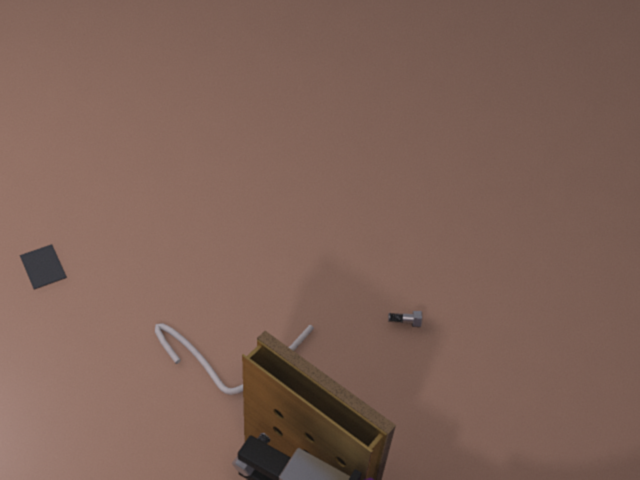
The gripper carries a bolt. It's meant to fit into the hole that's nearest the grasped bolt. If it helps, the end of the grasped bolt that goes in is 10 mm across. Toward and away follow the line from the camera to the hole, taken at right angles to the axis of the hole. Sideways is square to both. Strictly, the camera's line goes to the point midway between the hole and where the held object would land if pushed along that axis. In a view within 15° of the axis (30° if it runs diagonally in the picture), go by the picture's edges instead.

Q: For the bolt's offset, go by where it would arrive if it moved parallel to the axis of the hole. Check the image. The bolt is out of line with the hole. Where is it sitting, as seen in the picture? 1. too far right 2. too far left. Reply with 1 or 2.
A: 2

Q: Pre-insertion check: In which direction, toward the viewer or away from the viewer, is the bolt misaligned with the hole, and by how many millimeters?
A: Toward the viewer, 6.3 mm

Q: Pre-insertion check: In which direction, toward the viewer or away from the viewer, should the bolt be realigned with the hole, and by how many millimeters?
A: Away from the viewer, 6.3 mm

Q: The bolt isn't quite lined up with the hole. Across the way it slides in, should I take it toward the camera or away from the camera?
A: away

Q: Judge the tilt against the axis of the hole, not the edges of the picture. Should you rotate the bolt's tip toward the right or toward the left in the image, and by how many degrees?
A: Toward the right, 5.6°
